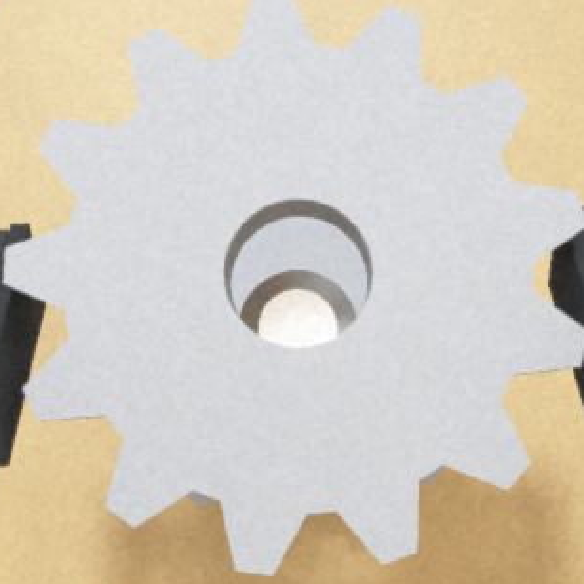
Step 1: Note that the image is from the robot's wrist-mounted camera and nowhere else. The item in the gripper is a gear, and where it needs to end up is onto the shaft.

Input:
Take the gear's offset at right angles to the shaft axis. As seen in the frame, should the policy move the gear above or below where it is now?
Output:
Below
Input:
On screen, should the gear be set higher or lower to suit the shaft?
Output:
lower
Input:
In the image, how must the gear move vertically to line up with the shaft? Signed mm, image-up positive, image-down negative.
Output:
-3 mm
